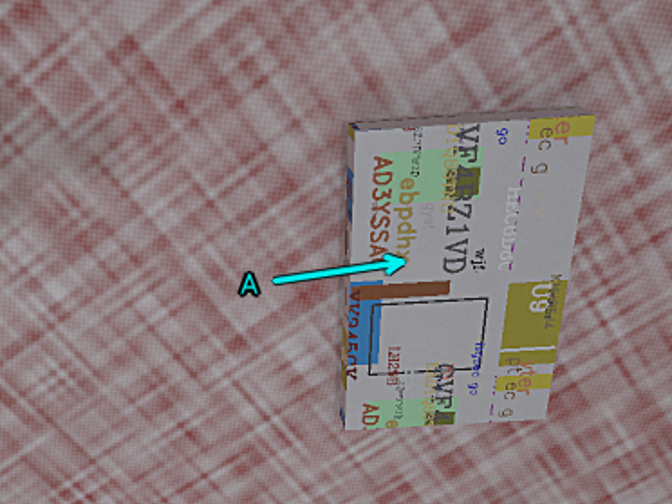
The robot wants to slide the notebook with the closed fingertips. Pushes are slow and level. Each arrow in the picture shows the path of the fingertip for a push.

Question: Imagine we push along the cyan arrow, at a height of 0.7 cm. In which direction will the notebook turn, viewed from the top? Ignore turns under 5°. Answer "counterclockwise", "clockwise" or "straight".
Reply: clockwise

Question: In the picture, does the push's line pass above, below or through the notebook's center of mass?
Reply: Above it

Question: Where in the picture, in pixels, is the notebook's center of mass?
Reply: (453, 281)

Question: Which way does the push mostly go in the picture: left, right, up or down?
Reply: right

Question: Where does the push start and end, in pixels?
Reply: From (275, 280) to (401, 262)
